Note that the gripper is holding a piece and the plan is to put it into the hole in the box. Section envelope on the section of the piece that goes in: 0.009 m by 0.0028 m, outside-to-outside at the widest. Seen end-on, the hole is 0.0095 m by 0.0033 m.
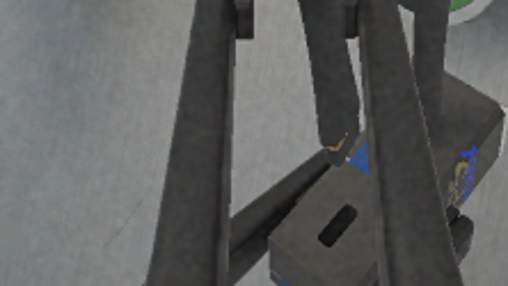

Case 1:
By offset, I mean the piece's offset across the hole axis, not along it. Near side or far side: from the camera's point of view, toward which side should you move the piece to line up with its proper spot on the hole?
Near side
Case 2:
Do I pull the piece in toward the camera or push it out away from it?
Pull it in toward the camera, 1.0 mm.
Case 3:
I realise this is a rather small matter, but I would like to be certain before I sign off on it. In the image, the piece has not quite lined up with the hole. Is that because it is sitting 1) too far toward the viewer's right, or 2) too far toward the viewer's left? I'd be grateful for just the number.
1
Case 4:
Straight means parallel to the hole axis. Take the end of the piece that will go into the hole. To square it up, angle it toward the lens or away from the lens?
Away from the lens
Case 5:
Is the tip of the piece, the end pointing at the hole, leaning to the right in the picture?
Yes
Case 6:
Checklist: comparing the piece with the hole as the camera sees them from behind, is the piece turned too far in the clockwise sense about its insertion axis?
No
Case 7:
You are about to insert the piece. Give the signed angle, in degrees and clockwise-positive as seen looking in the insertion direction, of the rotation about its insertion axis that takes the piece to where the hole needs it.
+11°
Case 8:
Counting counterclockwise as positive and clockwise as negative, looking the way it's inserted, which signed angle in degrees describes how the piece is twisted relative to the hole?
11°
